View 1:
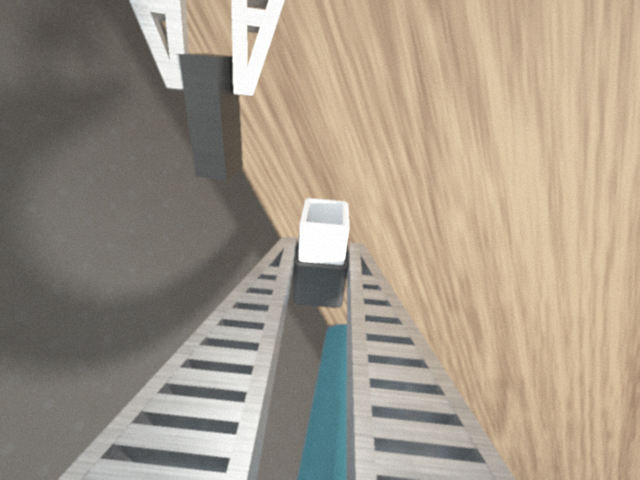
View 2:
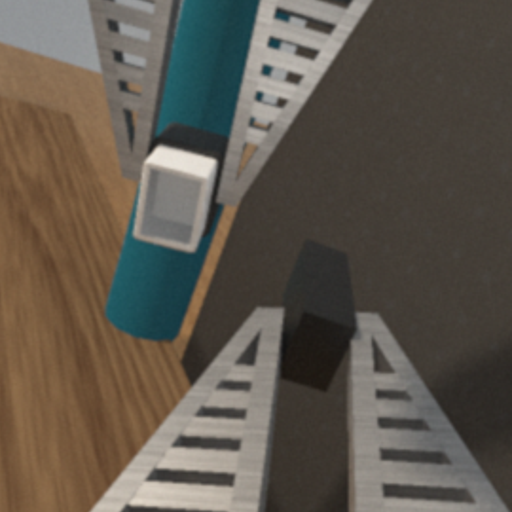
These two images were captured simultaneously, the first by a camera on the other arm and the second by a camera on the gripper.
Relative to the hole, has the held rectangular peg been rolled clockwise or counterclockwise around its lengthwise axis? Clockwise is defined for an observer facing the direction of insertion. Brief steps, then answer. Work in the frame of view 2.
Across its leading end, its midline runs from x=293, y=267 to x=334, y=281
Matched to the hole, that would run from x=293, y=268 to x=335, y=279
So it's rolled about 5° clockwise
Answer: clockwise
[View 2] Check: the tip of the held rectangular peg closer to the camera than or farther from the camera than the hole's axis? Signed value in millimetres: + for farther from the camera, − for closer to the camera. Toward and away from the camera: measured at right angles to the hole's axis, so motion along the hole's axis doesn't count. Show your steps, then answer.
View 2: leading end at x=314, y=274, hole at x=170, y=208
View 1: leading end at x=220, y=170, hole at x=325, y=211
Let g be the gap along the axis, d the offset away from view 2's camera, and s the offset to the right in view 2
s ≈ 30.2 mm
In view 2 it looks -3.5 mm out along the axis: 0.39 g + 0.87 d - 0.3 s = -3.5
In view 1 it looks 8.8 mm out along the axis: 0.9 g + 0.45 d = 8.8
Solving: g = 8.5 mm, d = 2.6 mm
Answer: +2.6
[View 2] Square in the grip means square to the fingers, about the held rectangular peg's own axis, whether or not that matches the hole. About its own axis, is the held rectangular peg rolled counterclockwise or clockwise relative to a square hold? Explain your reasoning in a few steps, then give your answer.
Across its leading end, its midline runs from x=293, y=267 to x=334, y=281
Square in the fingers, that would run from x=292, y=273 to x=336, y=274
So it's rolled about 19° clockwise
Answer: clockwise
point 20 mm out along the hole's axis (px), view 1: x=332, y=140
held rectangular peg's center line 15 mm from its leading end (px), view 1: x=215, y=113
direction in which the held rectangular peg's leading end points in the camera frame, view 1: [-0.07, 0.84, 0.54]
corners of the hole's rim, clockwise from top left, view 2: x=150, y=167, x=202, y=181, x=189, y=247, x=140, y=234
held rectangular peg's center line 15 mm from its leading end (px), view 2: x=314, y=312
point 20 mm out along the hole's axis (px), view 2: x=146, y=249
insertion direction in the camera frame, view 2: [0.02, -0.49, 0.87]
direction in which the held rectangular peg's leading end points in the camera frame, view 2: [0.03, -0.48, 0.87]
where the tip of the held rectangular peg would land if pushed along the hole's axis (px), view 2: x=313, y=255
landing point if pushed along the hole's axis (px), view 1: x=223, y=199
